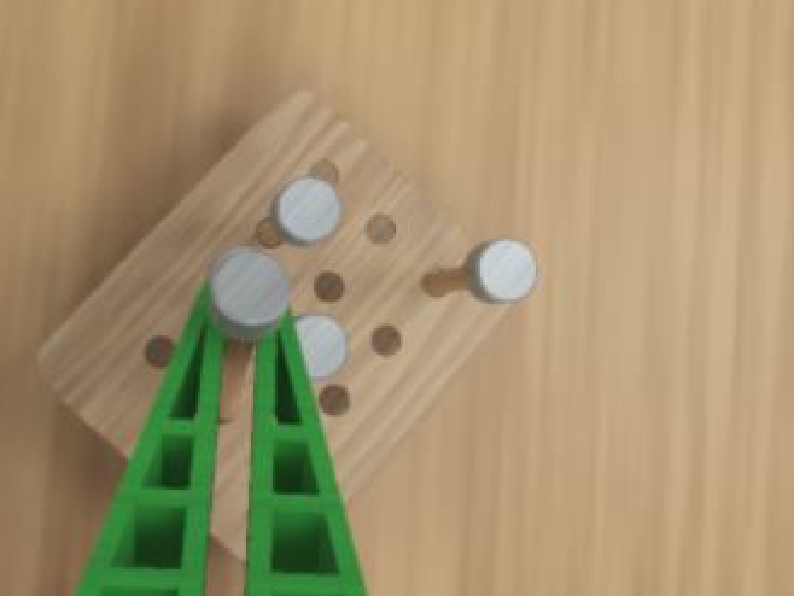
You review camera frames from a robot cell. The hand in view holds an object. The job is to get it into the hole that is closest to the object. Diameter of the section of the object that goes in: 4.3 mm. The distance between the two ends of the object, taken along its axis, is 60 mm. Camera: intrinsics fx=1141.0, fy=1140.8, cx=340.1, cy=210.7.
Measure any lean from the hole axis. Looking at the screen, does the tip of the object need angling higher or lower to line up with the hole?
Higher
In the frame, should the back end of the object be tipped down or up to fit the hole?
down
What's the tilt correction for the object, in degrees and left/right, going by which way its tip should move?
3° left
